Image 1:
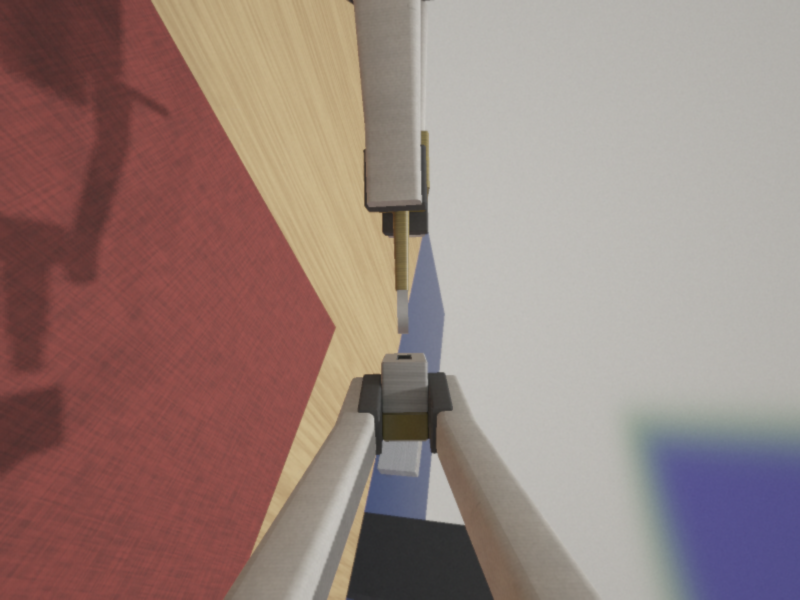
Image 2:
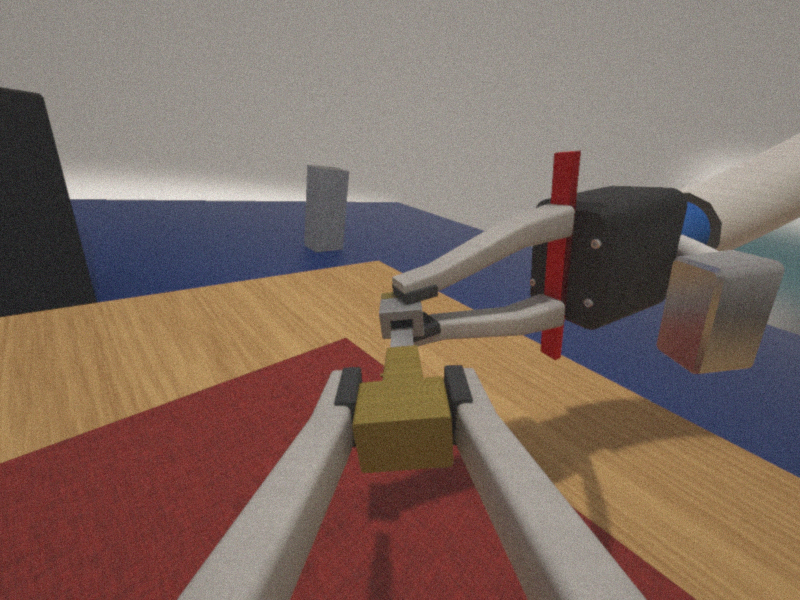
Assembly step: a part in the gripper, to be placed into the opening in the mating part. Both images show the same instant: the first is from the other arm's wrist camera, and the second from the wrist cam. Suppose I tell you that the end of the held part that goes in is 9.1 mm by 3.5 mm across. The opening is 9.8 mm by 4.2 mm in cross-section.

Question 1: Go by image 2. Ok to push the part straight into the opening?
Yes. It's lined up and straight, so slide it straight in.
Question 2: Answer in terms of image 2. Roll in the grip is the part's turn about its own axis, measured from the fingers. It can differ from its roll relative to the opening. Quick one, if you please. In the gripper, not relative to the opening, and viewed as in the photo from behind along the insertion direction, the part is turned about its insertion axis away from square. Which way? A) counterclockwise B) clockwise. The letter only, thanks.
A
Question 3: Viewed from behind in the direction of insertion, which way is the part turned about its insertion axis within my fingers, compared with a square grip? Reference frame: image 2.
Anticlockwise
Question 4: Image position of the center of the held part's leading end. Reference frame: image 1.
(403, 332)
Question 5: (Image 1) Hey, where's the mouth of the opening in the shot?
(404, 357)
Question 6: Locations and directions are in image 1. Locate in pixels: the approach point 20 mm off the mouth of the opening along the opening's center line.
(403, 296)
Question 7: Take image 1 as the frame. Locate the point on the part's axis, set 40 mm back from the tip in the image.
(400, 212)
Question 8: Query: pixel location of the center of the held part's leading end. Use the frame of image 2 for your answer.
(402, 333)
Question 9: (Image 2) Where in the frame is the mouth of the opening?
(401, 324)
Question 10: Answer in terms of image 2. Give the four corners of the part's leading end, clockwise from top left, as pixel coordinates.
(391, 331), (411, 329), (412, 336), (392, 337)
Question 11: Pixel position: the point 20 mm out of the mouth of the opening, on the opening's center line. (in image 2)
(402, 347)
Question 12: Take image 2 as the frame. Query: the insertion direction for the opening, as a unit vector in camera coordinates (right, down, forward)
[-0.01, -0.40, 0.92]
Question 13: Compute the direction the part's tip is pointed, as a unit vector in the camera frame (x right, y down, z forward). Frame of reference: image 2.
[-0.01, -0.40, 0.92]
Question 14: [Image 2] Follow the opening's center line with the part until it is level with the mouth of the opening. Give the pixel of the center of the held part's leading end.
(401, 325)
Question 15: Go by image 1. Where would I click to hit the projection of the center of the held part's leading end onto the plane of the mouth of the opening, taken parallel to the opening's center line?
(403, 357)
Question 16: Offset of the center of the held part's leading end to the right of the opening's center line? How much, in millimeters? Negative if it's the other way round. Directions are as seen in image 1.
-0.2
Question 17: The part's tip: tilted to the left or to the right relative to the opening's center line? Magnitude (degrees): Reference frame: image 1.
0°
